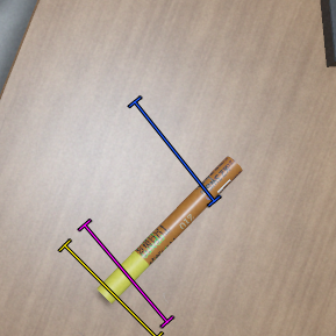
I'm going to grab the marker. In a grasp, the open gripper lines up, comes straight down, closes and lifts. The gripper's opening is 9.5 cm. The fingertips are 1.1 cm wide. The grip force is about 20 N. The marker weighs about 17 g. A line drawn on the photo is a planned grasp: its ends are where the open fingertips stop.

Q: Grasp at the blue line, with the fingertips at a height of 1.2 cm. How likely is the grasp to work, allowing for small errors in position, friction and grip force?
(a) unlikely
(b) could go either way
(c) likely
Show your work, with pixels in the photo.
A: Open fingertips: (134, 102) and (214, 201)
Way in: clear.
The fingers overlap it by 0.4 cm from their tips.
They only catch its edge, so the first finger pushes it aside.
Answer: a
